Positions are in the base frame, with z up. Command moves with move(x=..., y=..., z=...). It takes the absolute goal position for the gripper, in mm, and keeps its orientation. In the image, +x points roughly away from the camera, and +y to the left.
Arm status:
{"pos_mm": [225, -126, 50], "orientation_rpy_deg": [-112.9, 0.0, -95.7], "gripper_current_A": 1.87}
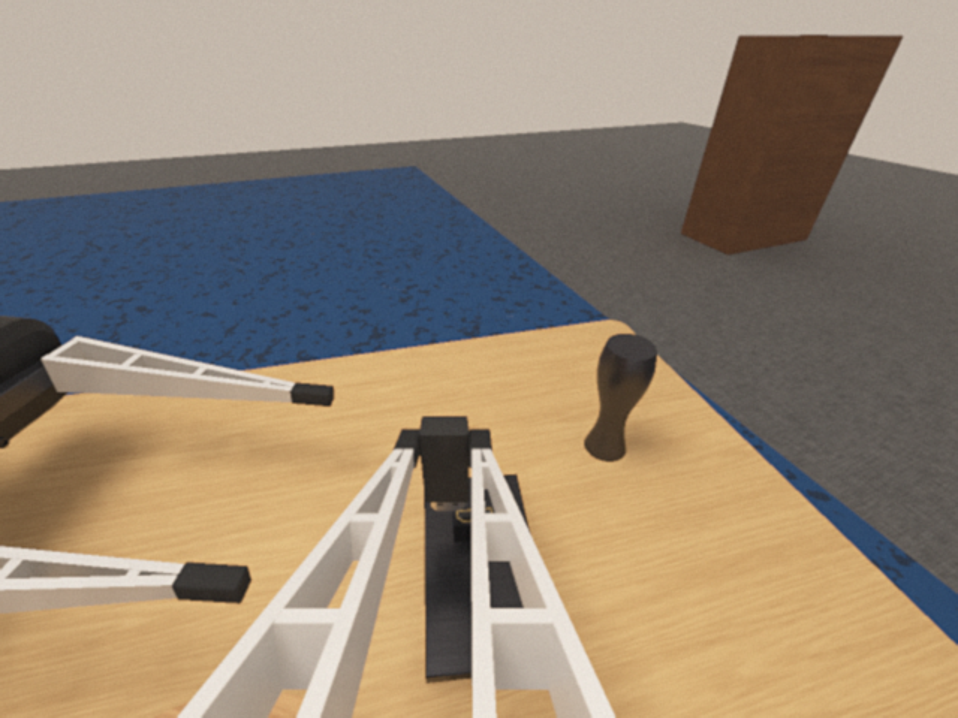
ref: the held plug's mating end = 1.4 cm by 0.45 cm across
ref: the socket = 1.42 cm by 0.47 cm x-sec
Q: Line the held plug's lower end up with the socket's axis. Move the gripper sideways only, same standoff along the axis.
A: move(x=224, y=-137, z=50)
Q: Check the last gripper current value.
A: 1.87 A
